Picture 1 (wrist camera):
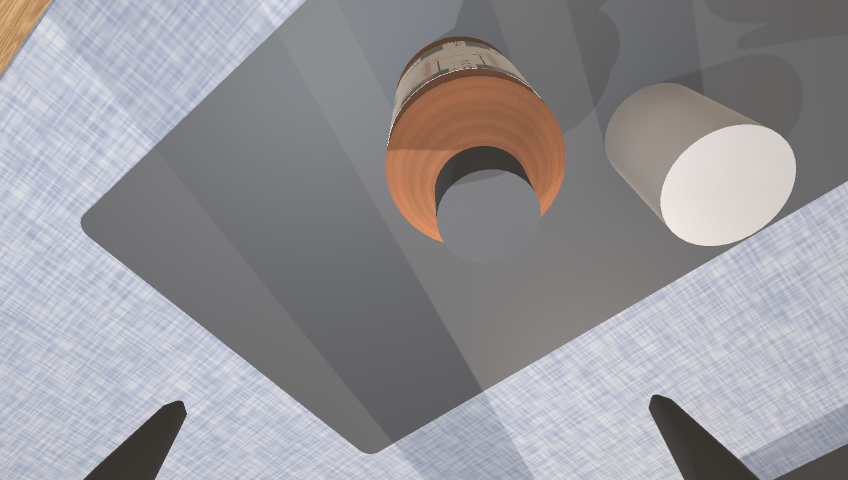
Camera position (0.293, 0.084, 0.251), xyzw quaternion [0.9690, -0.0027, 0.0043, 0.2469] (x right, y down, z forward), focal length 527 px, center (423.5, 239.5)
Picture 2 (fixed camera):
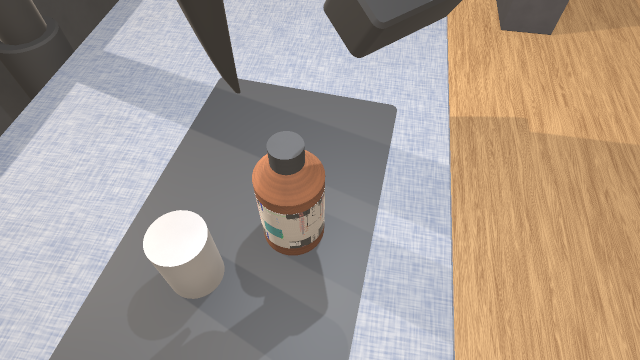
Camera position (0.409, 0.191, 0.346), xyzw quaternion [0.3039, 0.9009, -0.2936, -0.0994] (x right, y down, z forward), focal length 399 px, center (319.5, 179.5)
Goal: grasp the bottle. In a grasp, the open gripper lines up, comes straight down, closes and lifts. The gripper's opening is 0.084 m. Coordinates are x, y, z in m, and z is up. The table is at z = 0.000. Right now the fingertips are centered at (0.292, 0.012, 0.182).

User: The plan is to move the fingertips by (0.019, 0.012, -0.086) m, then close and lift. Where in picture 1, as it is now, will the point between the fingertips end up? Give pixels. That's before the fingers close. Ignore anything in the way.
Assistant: (477, 170)

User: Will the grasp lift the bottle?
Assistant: Yes

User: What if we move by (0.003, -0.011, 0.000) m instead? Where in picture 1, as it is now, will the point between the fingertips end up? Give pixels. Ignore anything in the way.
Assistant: (435, 448)

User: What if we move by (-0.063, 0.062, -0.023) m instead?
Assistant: (26, 20)

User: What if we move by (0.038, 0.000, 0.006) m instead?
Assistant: (638, 430)
